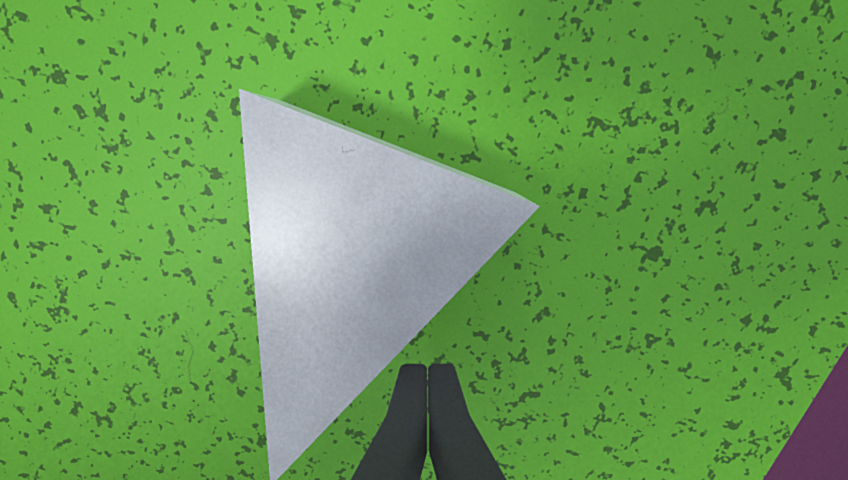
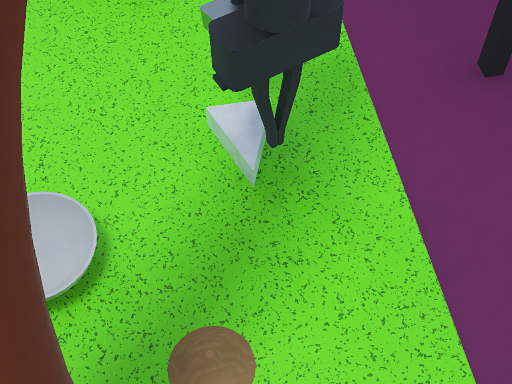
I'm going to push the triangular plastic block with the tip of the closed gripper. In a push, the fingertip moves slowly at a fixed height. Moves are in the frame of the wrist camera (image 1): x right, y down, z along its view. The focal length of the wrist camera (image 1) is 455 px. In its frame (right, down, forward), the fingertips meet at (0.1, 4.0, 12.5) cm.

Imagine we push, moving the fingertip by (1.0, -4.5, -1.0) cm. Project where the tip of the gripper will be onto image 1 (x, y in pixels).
(466, 220)

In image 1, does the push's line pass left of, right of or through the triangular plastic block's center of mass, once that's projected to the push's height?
Right of it

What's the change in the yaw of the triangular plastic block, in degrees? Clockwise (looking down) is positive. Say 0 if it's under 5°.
-18
